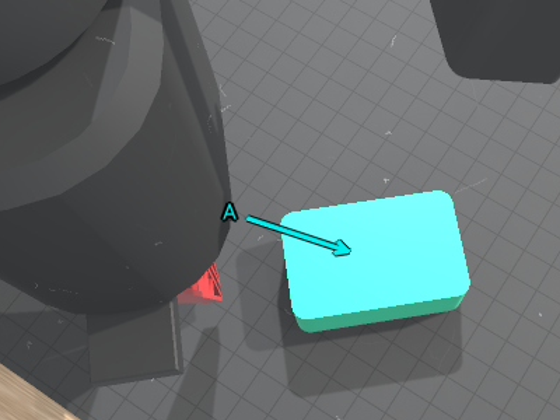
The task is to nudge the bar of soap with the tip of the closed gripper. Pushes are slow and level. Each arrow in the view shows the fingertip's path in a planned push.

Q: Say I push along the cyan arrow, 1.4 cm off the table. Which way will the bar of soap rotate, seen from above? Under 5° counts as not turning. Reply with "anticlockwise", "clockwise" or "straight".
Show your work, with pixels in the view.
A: The push goes from [248, 218] to [347, 251].
In the view, it goes mostly right.
The center of mass is at [373, 262].
The push's line passes through the center of mass.
Pushing right, through the center of mass, slides it with almost no turn.
Answer: straight
